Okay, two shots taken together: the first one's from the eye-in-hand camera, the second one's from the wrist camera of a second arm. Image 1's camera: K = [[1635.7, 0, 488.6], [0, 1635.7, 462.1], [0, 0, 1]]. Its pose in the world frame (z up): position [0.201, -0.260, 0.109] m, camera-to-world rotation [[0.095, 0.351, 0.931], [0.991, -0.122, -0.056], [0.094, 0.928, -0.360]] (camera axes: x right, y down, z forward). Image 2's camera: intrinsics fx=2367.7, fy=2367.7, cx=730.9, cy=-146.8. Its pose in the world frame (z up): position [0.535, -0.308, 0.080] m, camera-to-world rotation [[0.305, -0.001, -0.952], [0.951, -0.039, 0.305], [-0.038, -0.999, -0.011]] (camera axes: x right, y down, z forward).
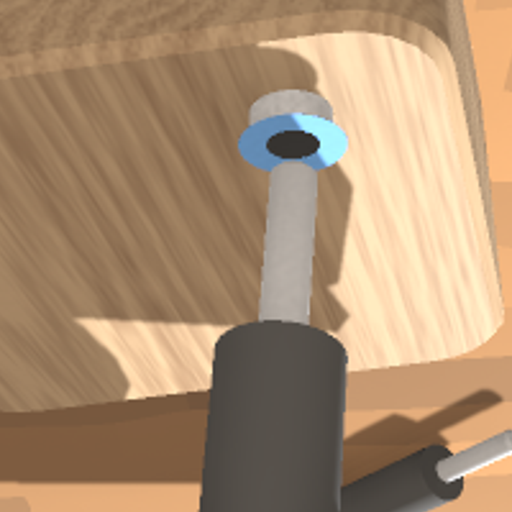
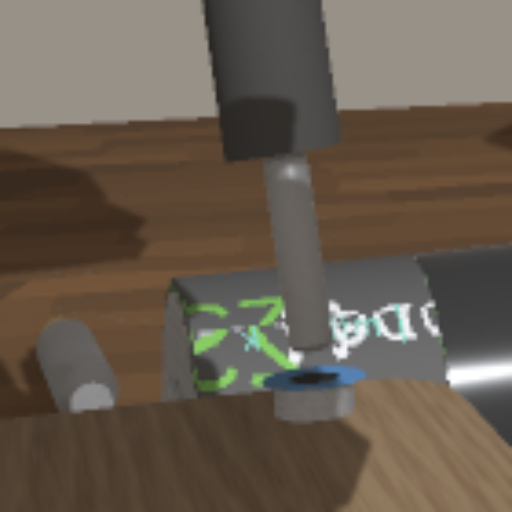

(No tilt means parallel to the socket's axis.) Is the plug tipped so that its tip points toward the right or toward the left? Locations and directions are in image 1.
Its tip points toward the right.

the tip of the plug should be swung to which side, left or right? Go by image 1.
left

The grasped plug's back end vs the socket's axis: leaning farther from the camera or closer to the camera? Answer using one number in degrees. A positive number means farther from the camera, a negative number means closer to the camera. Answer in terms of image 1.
-4.8

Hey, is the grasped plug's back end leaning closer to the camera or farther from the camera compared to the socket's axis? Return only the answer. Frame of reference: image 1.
closer
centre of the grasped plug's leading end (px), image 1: (294, 170)
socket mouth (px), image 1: (293, 144)
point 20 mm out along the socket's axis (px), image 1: (305, 357)
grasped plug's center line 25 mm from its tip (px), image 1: (275, 432)
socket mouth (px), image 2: (313, 378)
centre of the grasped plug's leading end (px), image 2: (312, 350)
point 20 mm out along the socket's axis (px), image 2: (304, 157)
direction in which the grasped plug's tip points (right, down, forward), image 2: [0.15, 0.99, -0.06]
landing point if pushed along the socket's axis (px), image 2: (313, 378)
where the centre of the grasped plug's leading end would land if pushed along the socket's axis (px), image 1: (293, 144)

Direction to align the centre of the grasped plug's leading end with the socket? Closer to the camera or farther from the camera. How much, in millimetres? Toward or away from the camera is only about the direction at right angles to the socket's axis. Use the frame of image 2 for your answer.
0 mm
